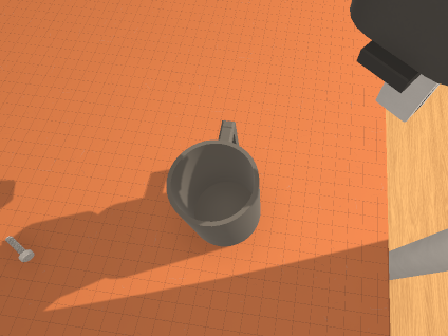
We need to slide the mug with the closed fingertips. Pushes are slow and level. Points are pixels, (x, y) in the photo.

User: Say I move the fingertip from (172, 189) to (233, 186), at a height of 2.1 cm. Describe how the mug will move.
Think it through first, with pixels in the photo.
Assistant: In the photo, it goes mostly right.
The center of mass is at (222, 193). Projected to the push's height, it's at (225, 199).
The push's line passes above the center of mass.
Pushing right, above the center of mass, turns it clockwise.
Answer: It slides, and turns clockwise by about 45° (seen from above).
